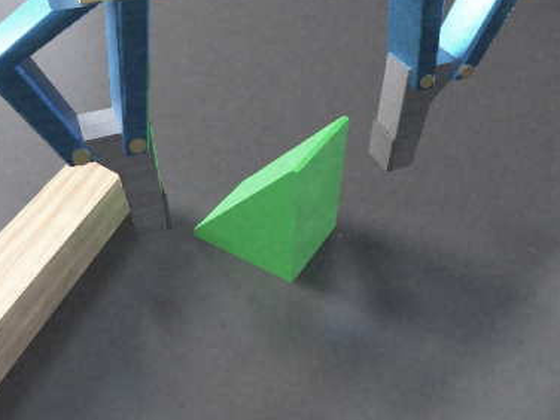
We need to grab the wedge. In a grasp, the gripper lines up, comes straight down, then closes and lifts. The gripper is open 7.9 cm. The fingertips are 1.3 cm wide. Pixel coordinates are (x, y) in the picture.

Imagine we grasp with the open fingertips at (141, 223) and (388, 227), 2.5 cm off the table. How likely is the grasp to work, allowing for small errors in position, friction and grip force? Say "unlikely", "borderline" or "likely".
unlikely
